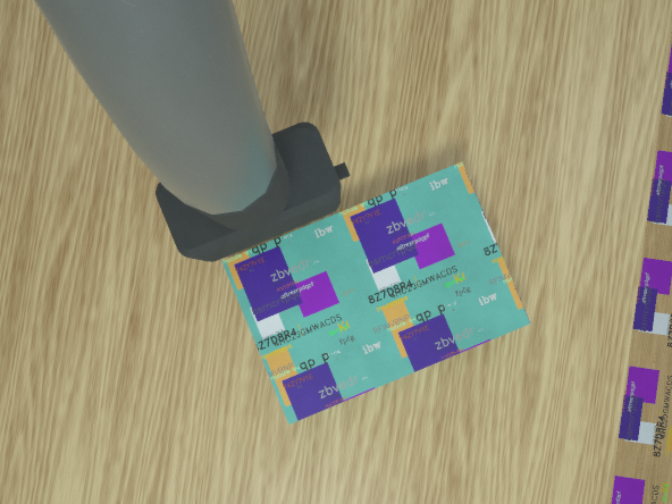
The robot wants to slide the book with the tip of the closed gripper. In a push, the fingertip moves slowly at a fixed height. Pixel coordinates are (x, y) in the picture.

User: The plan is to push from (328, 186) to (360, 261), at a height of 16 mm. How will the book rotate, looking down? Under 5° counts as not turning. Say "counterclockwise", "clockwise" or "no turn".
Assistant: no turn
